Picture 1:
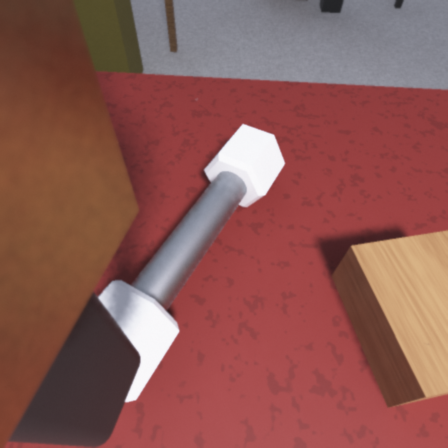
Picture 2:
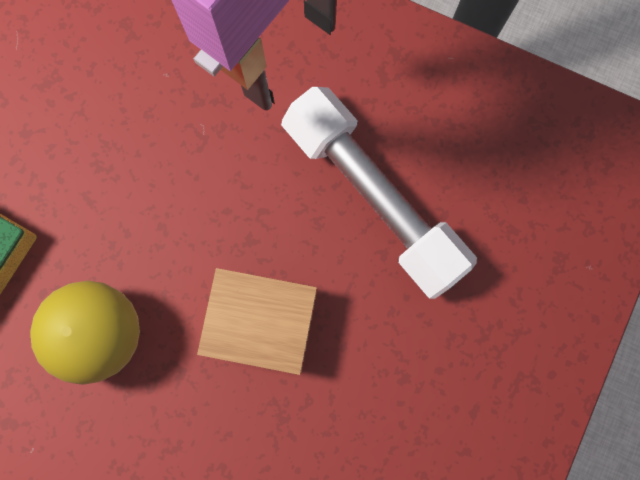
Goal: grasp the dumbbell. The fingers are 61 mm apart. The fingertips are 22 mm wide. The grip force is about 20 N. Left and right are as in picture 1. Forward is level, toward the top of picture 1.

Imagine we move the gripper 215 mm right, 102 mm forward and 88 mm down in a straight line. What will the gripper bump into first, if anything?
The block
